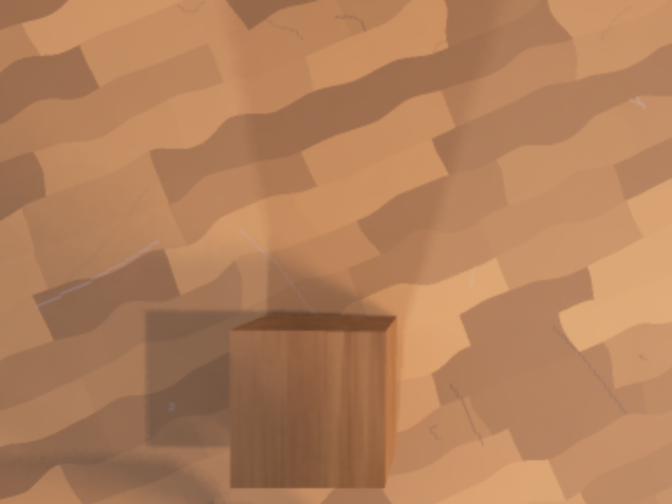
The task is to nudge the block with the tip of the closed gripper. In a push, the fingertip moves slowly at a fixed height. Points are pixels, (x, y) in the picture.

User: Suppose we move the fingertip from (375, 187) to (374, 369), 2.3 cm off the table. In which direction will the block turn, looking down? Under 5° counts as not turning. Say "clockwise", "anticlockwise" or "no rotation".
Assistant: clockwise
